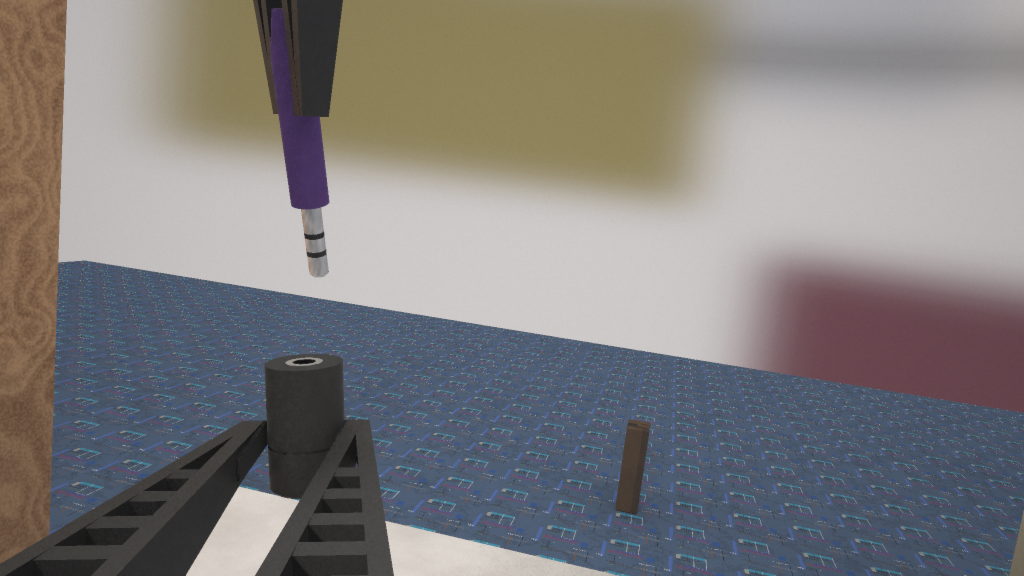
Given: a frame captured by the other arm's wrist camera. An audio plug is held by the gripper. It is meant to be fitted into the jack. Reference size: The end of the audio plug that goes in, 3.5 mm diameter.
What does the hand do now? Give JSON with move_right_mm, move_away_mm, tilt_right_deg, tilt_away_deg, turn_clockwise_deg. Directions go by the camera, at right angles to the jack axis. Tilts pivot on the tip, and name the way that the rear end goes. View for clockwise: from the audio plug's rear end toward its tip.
{"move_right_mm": -3.3, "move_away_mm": -0.5, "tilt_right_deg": 5, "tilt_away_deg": 18, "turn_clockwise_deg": 0}
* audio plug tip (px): [319, 274]
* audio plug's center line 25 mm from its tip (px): [302, 141]
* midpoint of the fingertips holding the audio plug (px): [299, 115]
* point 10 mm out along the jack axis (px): [302, 309]
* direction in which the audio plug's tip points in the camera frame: [-0.01, 0.90, 0.44]
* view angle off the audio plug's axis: 66°
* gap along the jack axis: 16 mm
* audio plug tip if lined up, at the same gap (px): [301, 275]
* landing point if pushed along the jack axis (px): [322, 360]
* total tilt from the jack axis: 19°
